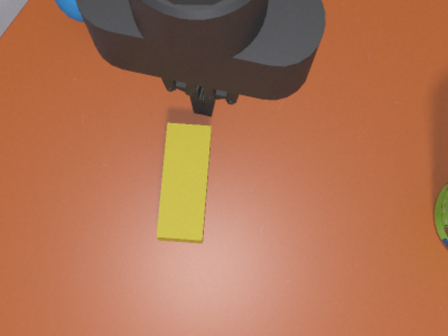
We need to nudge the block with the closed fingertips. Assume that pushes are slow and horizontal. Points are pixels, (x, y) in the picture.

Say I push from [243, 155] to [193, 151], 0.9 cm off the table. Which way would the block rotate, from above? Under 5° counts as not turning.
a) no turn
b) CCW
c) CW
b
